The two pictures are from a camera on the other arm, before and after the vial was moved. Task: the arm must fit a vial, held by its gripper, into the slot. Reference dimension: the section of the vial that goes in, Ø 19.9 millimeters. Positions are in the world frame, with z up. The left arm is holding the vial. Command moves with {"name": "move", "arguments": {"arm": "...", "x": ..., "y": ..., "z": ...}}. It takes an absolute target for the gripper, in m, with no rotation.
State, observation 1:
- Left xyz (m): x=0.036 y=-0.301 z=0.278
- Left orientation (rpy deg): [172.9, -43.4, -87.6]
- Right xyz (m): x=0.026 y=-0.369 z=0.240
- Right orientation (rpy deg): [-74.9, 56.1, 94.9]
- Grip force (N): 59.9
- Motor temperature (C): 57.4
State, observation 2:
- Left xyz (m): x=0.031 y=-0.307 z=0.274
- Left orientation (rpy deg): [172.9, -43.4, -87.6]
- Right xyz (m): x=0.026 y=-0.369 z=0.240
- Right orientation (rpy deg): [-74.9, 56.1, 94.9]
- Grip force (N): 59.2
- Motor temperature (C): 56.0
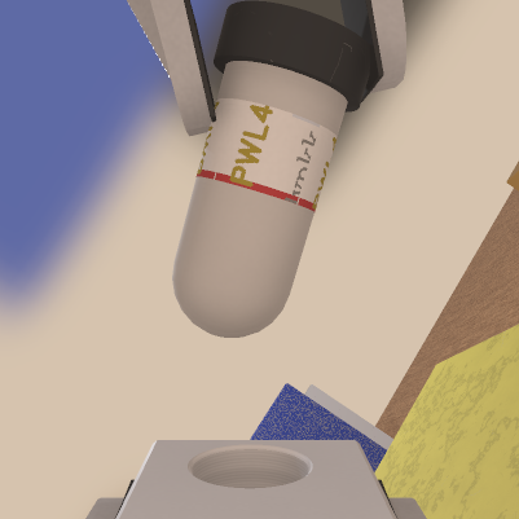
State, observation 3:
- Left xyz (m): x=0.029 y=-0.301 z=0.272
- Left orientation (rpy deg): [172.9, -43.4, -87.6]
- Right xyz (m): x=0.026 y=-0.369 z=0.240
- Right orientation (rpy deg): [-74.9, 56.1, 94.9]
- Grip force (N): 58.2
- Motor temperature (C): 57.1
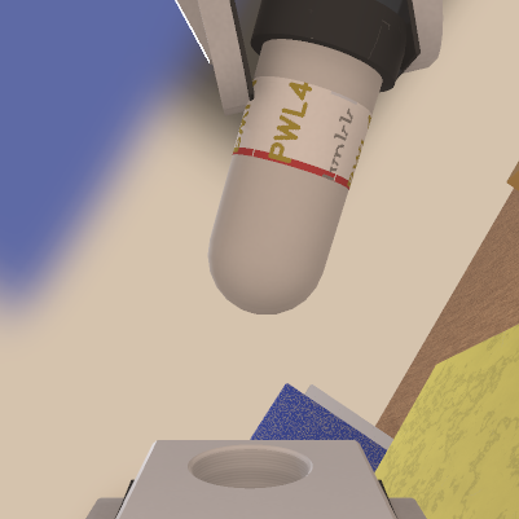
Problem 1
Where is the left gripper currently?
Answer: x=0.029 y=-0.301 z=0.272
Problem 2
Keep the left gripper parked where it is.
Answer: {"name": "move", "arguments": {"arm": "left", "x": 0.029, "y": -0.301, "z": 0.272}}
